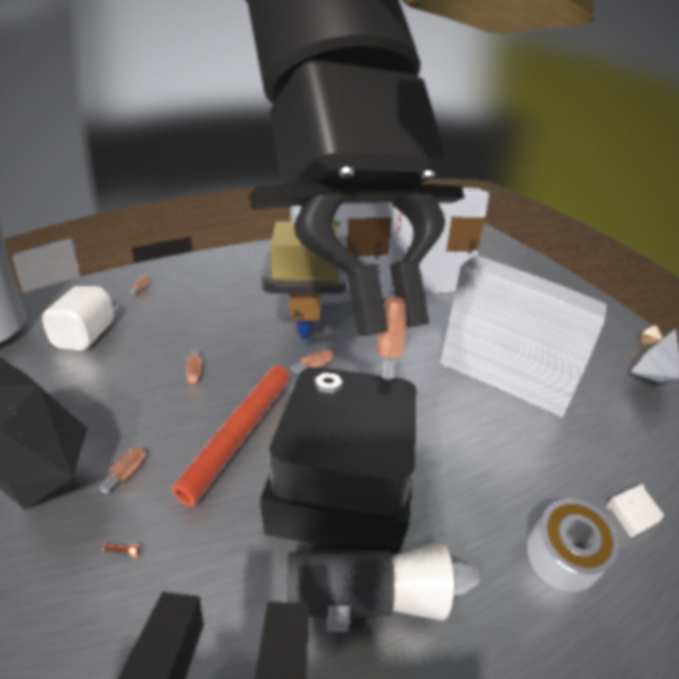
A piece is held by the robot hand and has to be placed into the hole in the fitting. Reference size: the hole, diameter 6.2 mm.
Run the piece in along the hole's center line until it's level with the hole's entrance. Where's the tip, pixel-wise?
(380,420)
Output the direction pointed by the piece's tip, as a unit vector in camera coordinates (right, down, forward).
[-0.02, 0.83, 0.55]
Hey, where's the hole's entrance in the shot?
(328,380)
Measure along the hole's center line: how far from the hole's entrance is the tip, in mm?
22.2 mm
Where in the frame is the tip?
(387,376)
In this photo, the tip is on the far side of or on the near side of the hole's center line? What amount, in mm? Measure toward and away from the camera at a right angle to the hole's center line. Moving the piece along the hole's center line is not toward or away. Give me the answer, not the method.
26.3 mm to the near side
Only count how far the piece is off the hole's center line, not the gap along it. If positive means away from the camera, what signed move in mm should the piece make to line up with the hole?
+26.3 mm
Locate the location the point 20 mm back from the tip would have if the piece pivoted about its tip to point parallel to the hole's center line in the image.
(393,331)
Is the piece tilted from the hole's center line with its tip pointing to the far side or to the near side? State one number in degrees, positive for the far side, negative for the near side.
-2
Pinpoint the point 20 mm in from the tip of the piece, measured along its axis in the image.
(392,330)
